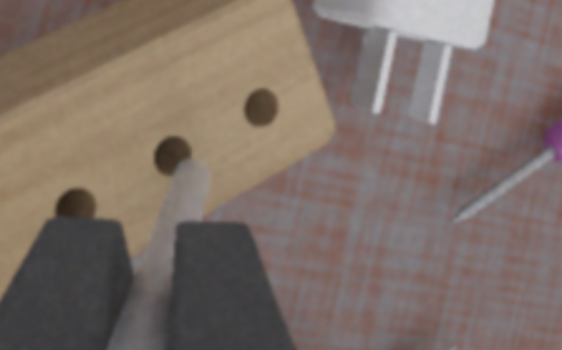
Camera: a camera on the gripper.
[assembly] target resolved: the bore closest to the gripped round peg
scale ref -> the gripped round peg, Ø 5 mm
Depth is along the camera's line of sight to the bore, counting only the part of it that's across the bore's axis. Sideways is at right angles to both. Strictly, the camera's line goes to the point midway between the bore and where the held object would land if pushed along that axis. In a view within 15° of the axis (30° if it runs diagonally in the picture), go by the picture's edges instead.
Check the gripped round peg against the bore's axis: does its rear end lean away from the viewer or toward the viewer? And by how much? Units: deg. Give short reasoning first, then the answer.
Tip at (192,175)
50 mm back along its center line: (146,325)
If it were straight, that would be at (404,297)
The difference has a component of 178.0 px toward the viewer
At about 9.05 px/mm, that's 178.0 / 9.05 = 19.7 mm
Its rear end leans asin(19.7 / 50) = 23° that way, so its tip points away from the viewer
Answer: Toward, 23°
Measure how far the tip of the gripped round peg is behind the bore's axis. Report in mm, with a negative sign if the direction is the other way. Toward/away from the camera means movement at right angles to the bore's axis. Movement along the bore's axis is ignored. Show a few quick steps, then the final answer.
Tip at (192,175), bore at (172,156)
Gap along the axis ≈ 2.4 mm
Pushed straight in, it lands at (185,171)
Its miss has a component of 19.1 px away from the viewer
Scale that way ≈ 6.27 px/mm
Offset = 19.1 / 6.27 = 3.0 mm
Answer: 3.0
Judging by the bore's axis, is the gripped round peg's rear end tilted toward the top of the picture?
No
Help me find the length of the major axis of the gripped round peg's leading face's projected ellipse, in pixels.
35 px
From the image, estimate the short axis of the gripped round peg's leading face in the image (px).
34 px
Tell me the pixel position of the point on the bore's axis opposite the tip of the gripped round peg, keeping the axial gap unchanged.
(179,159)
